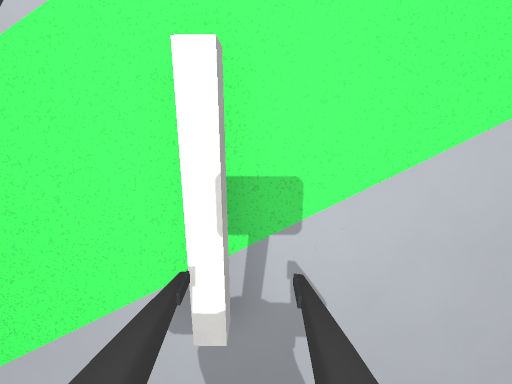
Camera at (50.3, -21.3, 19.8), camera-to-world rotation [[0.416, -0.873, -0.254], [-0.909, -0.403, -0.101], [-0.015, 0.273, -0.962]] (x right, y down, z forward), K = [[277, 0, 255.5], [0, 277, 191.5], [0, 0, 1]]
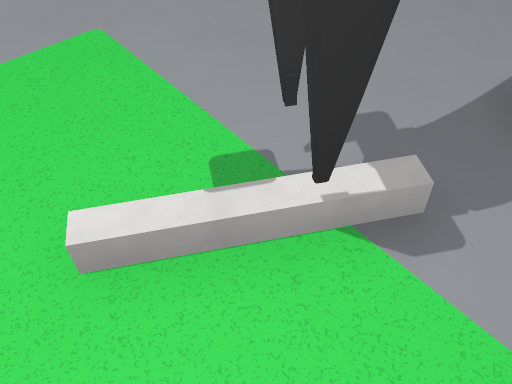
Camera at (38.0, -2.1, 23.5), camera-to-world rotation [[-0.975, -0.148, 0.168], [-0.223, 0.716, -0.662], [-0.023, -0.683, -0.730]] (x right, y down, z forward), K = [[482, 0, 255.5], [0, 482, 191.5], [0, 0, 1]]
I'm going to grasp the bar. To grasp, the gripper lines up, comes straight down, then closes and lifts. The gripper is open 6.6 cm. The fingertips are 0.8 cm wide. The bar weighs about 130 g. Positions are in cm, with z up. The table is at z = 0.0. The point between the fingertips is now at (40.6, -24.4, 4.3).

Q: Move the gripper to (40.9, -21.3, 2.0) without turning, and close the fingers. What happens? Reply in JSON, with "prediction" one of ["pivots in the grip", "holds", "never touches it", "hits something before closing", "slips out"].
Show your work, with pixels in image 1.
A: Open fingertips: (159, 239) and (252, 241)
Their height above the table: 2.0 cm
Way in: clear.
The fingers overlap it by 0.7 cm from their tips.
Width at the pads: 2.4 cm
Once gripped, the pads press on it head-on.
Weight: about 130 g
Center of mass: (206, 208), 2.2 cm horizontally from the middle of where it's gripped
The pads can hold that.
Answer: {"prediction": "holds"}

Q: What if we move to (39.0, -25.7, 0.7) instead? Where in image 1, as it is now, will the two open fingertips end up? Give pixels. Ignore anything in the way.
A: (209, 273) and (293, 275)
